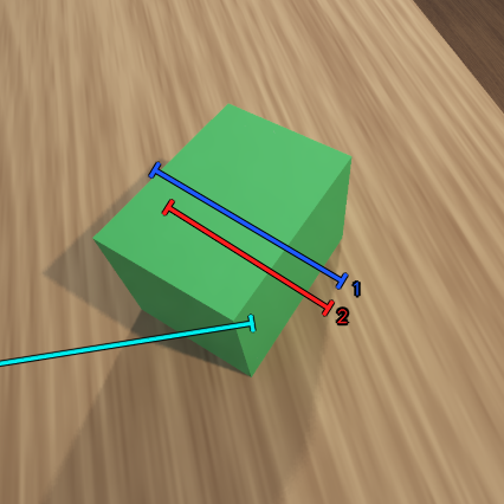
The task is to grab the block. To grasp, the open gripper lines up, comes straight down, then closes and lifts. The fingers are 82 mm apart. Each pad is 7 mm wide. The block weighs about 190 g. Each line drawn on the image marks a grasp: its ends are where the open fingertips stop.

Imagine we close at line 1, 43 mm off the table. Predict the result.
It's held firmly, and lifts cleanly.
